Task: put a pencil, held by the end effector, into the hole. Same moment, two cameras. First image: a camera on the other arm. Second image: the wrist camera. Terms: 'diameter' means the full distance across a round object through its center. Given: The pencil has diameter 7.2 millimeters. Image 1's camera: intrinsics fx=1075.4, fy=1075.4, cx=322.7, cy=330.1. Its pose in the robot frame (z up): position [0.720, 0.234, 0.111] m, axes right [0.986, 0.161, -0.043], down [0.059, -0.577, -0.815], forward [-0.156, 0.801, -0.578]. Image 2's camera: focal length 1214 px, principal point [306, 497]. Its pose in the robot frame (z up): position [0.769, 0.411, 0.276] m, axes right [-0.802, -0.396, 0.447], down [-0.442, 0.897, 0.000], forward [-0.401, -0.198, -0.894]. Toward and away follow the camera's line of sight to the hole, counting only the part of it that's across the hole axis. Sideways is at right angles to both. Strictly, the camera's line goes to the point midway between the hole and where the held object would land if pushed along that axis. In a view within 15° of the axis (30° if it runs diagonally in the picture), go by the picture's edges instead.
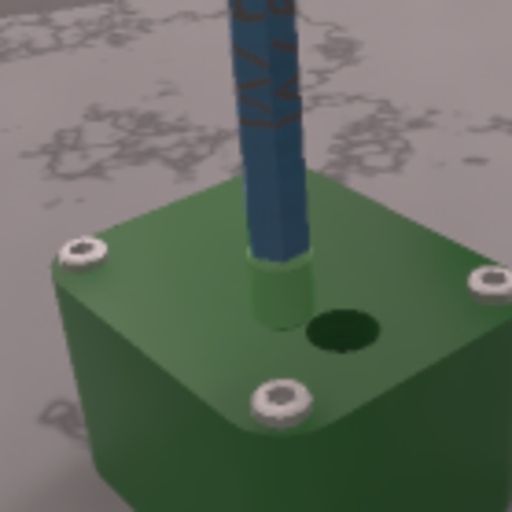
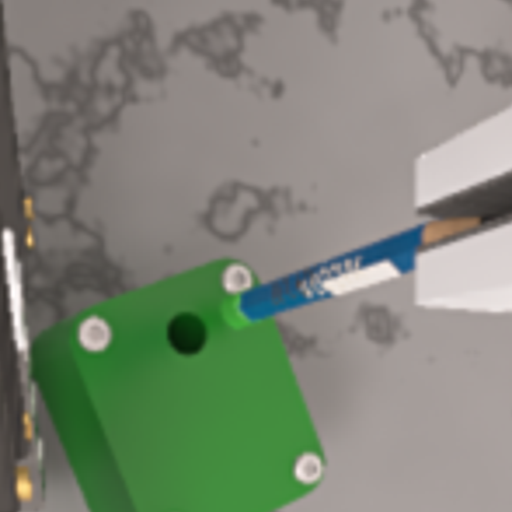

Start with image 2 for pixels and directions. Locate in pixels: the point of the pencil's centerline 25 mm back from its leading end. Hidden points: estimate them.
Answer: [286, 293]
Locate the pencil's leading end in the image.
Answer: [235, 311]
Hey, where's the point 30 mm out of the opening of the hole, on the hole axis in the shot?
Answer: [244, 314]
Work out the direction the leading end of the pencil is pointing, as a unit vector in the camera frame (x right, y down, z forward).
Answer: [-0.45, 0.00, 0.89]
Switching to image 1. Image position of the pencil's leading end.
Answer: [284, 317]
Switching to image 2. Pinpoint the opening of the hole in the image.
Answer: [187, 333]
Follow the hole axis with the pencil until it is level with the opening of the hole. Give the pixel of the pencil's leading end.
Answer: [222, 315]
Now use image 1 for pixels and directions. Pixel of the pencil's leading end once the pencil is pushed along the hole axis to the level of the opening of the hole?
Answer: [288, 364]
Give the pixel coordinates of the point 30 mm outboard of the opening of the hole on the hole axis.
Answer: [333, 98]
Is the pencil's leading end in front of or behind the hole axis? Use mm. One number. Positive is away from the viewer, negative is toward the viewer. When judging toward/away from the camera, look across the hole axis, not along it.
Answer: -6
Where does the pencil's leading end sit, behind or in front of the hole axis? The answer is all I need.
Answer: in front
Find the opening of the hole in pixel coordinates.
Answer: [343, 330]
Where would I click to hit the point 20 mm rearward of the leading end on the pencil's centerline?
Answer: [272, 157]
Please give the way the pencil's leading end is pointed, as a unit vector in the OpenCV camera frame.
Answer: [0.04, 0.81, 0.58]
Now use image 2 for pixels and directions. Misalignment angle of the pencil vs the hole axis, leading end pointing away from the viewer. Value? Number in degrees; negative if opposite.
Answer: 0
